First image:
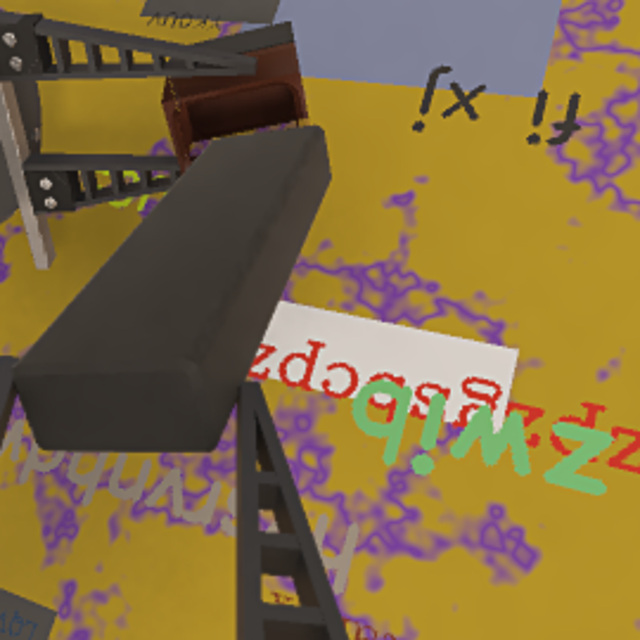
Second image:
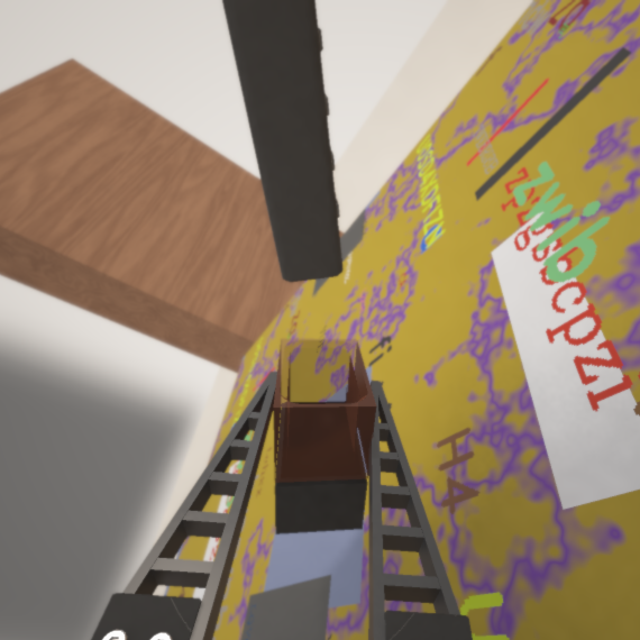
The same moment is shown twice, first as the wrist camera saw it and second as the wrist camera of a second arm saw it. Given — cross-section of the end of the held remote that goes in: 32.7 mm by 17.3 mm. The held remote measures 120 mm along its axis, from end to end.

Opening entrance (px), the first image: [239, 129]
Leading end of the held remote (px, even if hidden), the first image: [270, 160]
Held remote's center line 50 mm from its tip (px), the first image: [224, 232]
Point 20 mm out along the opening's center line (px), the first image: [240, 157]
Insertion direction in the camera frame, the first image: [0.04, -0.58, 0.82]
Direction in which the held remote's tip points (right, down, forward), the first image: [0.29, -0.45, 0.84]
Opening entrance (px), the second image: [322, 367]
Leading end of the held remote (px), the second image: [311, 255]
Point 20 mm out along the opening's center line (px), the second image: [324, 310]
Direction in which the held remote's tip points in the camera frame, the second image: [0.07, 0.78, 0.62]
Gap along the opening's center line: 34.4 mm
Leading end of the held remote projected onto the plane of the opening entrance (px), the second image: [308, 353]
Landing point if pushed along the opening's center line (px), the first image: [266, 110]
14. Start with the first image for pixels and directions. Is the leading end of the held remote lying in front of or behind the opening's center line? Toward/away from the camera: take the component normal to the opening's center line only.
In front
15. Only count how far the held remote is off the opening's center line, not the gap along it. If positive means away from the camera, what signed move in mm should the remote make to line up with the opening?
+5.7 mm
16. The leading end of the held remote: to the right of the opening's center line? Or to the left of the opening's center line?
Right
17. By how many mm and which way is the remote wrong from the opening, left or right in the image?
8.8 mm right
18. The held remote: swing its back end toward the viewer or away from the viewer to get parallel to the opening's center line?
Away
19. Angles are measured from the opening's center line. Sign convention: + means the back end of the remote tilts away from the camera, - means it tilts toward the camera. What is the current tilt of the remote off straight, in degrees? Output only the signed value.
-8
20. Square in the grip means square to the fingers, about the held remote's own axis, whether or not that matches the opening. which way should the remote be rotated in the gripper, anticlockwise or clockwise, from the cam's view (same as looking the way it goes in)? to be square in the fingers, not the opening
clockwise
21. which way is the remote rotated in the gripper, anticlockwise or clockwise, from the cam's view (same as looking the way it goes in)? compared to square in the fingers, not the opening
anticlockwise
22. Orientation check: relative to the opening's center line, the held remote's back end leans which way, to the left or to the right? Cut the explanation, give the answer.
Left
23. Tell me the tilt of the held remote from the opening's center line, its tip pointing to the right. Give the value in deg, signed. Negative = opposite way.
14
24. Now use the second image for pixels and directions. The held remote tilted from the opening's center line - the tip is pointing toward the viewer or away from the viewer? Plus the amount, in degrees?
Away, 13°
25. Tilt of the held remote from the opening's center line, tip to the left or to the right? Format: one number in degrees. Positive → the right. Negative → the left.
9
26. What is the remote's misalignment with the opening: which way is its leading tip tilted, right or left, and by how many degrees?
Right, 9 degrees
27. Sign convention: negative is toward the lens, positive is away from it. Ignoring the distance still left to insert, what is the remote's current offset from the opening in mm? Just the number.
9.4
